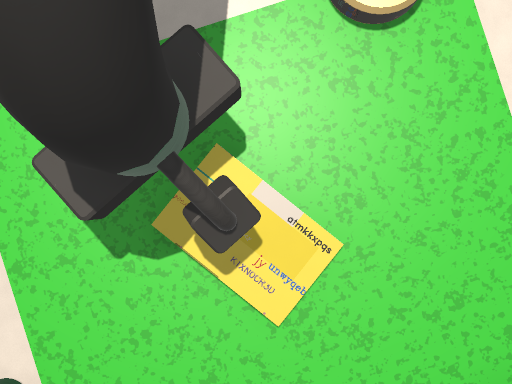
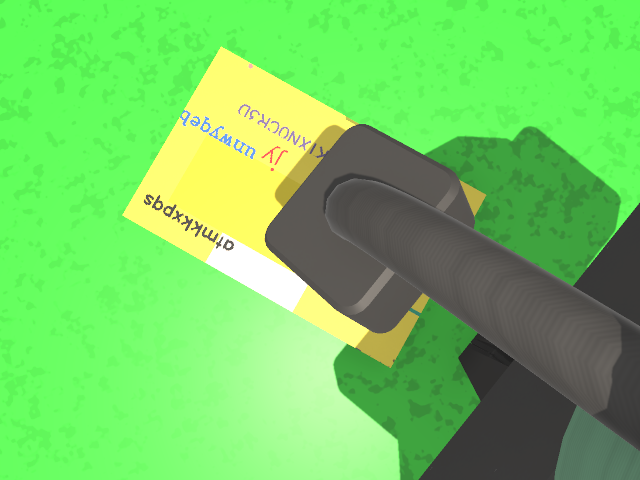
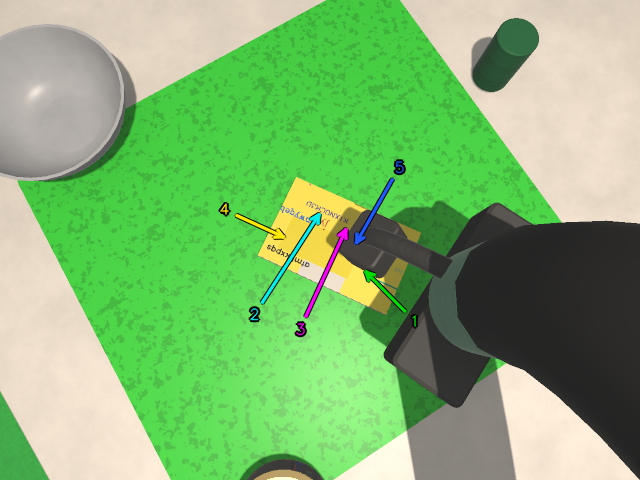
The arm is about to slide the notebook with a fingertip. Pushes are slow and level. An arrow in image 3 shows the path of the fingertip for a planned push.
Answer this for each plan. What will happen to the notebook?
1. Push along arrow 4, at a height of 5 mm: It slides along with almost no turn.
